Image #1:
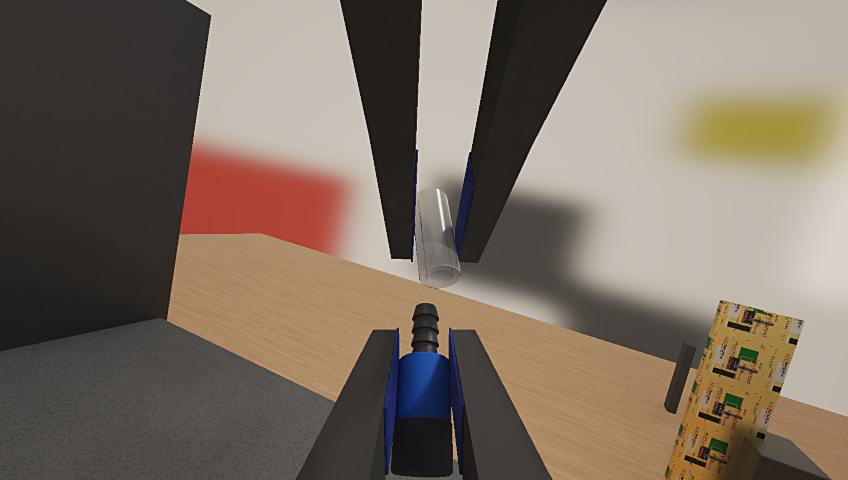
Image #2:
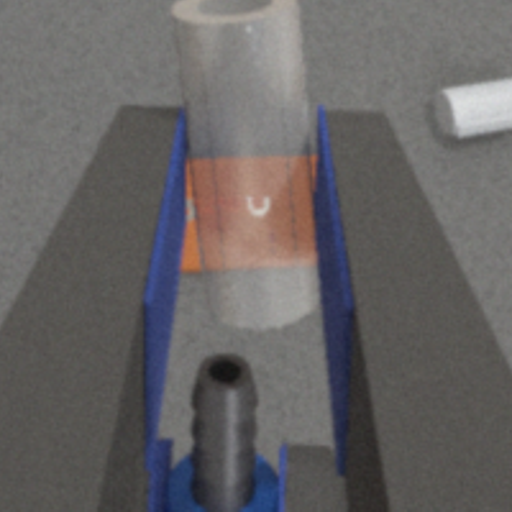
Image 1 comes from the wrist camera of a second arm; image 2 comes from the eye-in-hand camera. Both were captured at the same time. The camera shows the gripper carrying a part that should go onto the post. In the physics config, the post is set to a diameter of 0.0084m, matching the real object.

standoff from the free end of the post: 11.2 mm
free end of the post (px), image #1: [425, 307]
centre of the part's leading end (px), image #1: [440, 277]
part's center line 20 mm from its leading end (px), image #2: [247, 135]
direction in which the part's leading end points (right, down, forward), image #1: [0.09, 0.77, -0.63]
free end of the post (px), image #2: [224, 371]
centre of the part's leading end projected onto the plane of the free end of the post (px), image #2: [261, 374]
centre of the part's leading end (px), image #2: [263, 293]
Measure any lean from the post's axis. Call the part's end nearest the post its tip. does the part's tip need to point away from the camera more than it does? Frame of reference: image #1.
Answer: yes
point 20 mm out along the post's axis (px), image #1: [427, 255]
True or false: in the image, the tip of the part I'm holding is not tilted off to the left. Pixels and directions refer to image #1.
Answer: True
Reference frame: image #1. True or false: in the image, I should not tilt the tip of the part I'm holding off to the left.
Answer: False
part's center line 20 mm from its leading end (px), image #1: [433, 231]
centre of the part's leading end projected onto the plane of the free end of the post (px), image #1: [440, 307]
